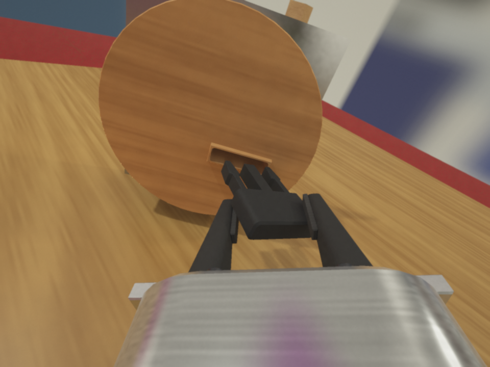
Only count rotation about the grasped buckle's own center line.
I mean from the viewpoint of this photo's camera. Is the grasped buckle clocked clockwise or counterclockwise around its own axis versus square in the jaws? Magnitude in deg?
clockwise, 31°
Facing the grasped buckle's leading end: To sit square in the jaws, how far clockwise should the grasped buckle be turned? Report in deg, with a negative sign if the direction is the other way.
+31
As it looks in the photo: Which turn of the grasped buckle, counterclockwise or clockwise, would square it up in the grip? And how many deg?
counterclockwise, 31°
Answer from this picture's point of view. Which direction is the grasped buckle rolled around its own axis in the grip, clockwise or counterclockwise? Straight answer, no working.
clockwise
